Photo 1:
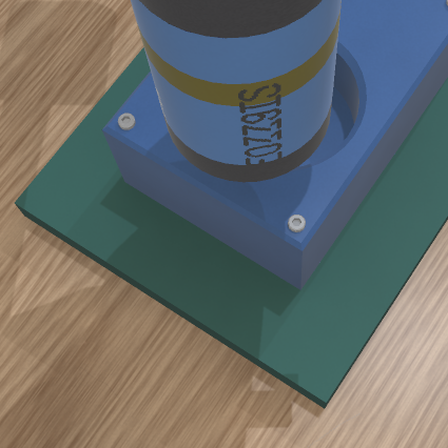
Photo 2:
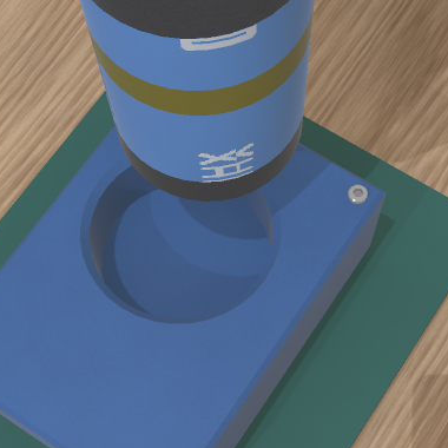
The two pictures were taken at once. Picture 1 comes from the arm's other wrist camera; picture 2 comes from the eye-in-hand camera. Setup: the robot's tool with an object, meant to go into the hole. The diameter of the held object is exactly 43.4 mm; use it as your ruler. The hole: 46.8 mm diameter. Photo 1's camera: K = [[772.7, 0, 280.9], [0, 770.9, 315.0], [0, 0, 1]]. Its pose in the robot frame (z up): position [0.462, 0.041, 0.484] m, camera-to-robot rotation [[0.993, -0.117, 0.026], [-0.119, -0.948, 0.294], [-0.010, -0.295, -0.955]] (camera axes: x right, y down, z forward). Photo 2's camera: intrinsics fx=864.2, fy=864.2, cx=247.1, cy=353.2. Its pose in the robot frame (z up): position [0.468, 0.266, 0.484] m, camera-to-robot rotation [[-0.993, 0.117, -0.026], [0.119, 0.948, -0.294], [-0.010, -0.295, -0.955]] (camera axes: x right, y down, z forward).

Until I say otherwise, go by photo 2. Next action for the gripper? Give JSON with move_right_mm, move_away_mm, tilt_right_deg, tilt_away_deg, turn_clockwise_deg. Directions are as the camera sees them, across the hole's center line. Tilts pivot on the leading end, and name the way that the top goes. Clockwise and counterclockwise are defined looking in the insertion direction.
{"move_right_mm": -10.8, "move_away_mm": -16.7, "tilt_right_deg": 0, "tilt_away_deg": 0, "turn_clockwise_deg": 0}
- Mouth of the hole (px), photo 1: (280, 94)
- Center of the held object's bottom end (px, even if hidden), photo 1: (248, 111)
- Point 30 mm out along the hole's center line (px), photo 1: (279, 28)
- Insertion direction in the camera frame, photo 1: [0.01, 0.30, 0.96]
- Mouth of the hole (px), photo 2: (180, 228)
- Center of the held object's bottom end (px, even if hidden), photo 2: (210, 122)
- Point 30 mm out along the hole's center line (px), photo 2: (169, 169)
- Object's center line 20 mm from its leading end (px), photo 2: (205, 71)
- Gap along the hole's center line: 0.0199 m
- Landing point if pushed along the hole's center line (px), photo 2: (214, 164)
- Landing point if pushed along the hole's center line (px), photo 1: (251, 149)
